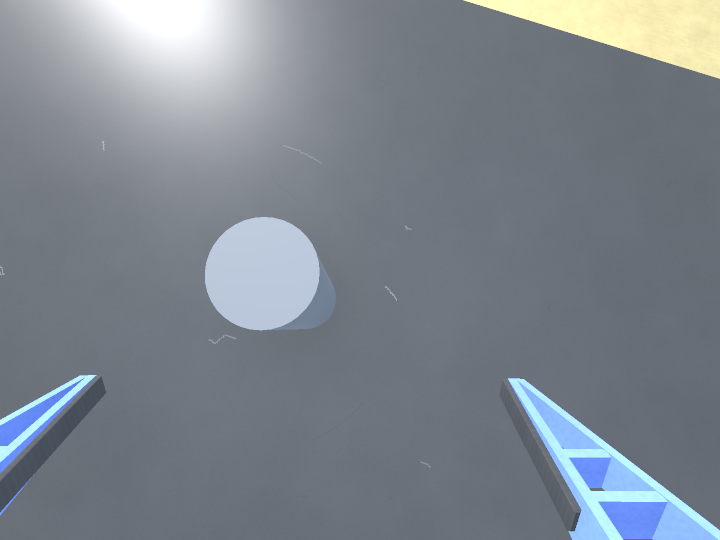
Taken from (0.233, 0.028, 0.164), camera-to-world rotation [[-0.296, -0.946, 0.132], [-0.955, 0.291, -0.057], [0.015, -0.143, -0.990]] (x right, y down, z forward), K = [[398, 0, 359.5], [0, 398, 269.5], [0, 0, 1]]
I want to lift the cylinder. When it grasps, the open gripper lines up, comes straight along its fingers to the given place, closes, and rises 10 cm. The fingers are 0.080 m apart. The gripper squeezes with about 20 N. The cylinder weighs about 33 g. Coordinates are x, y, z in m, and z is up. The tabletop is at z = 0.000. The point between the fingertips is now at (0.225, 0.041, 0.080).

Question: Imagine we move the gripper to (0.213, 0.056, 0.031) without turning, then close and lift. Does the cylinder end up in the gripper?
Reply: No.
